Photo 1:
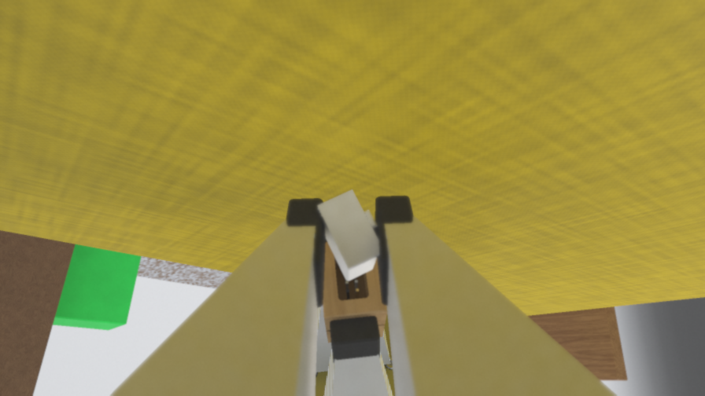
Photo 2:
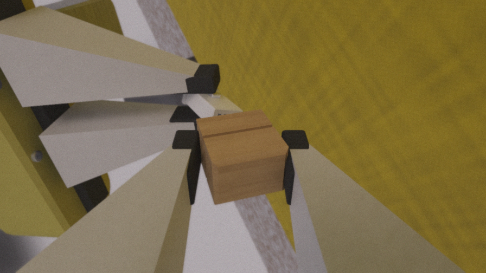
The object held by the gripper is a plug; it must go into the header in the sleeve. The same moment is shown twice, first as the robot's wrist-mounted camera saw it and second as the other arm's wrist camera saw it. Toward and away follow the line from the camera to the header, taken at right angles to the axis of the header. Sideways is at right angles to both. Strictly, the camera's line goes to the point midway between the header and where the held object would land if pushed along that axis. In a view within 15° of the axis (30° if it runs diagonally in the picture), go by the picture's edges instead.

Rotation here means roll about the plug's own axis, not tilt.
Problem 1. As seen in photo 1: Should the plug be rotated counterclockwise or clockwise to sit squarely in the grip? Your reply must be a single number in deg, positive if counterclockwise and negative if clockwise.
-24
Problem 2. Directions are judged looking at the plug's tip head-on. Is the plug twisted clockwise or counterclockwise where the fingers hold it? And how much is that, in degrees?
Clockwise, 24°
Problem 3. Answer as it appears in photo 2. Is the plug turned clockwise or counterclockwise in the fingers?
Clockwise
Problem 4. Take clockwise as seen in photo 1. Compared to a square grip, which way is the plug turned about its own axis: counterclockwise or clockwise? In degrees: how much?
Counterclockwise, 24°
